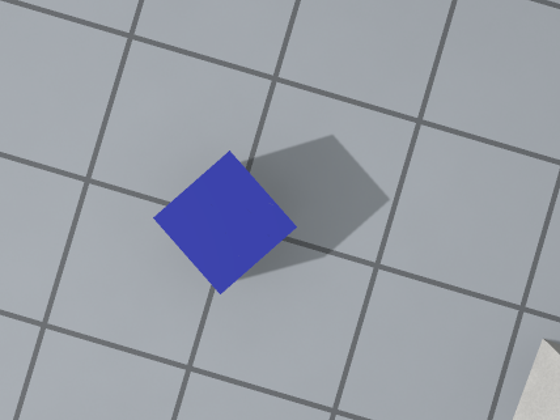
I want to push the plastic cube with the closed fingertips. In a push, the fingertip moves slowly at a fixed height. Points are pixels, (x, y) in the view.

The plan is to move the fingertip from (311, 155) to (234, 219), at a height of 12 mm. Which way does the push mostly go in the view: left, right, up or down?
left

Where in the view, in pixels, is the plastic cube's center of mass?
(229, 222)

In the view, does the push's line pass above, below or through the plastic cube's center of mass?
Through it

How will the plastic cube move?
It slides along with almost no turn.
